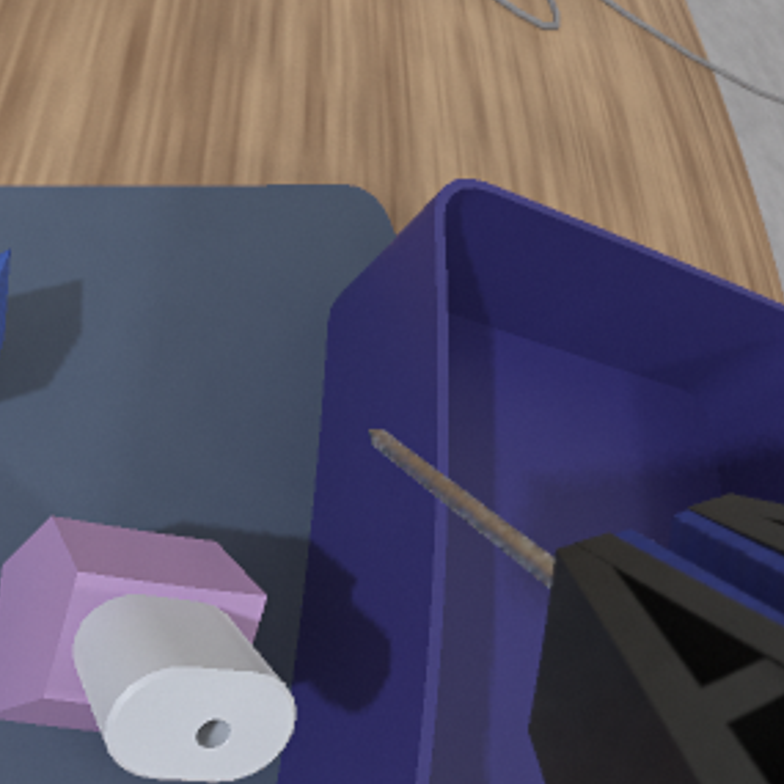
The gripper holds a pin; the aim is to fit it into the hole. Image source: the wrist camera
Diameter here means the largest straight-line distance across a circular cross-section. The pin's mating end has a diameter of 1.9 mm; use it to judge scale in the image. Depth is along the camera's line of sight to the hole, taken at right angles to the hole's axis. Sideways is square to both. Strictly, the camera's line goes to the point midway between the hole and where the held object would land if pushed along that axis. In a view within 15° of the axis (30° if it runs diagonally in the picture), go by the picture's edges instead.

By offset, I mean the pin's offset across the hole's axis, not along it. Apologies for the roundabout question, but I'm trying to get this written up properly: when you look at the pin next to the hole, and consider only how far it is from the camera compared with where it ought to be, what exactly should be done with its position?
Move it farther from the camera
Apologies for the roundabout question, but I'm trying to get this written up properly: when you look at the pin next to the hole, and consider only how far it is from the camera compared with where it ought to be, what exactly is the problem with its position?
It's too close to the camera
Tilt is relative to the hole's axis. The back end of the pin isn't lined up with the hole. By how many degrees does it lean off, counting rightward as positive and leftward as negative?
-6°
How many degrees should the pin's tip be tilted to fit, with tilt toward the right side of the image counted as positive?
-6°
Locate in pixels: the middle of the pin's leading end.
(369, 430)
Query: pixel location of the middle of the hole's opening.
(213, 734)
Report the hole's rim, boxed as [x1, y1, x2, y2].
[197, 720, 230, 748]
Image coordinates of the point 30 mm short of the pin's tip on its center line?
(516, 545)
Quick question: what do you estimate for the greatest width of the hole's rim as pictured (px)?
36 px
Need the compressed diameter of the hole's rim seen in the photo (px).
27 px
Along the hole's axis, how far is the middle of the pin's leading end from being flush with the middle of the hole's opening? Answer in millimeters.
10 mm
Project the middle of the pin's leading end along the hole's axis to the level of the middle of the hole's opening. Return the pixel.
(328, 410)
